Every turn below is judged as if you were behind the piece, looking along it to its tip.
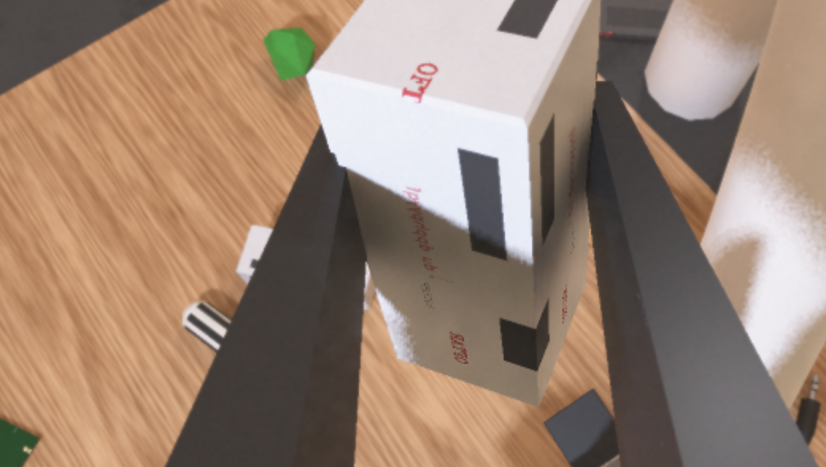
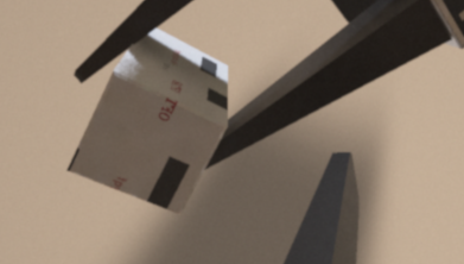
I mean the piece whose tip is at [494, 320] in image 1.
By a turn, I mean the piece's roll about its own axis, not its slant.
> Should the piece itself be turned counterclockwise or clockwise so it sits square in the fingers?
Counterclockwise

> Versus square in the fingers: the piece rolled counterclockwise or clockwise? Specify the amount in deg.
Clockwise, 24 deg
